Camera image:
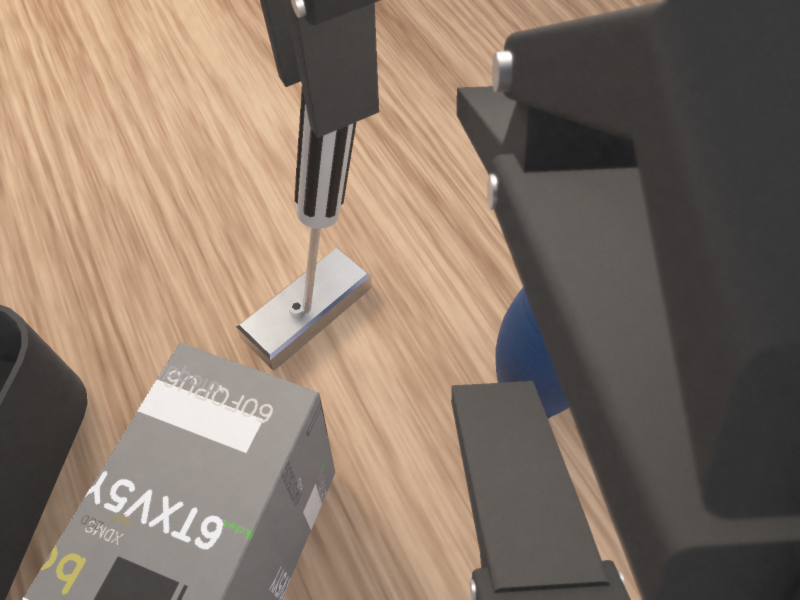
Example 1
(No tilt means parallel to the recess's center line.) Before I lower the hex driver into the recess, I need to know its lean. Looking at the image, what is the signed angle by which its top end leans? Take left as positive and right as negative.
-9°
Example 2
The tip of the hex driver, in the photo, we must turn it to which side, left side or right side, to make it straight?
right
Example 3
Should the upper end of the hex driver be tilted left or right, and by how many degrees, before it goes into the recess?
Left, 9 degrees
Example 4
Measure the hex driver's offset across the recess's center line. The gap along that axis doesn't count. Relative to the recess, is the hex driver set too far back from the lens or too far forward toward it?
Too far forward toward the lens, 5.1 mm.
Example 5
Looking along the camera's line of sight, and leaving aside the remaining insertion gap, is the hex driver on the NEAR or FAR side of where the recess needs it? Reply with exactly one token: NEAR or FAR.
NEAR
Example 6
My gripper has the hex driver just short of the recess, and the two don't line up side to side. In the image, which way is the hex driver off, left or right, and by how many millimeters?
Right, 4.5 mm
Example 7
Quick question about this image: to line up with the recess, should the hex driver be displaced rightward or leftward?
It should be displaced leftward.
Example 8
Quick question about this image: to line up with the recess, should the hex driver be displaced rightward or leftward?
It should be displaced leftward.
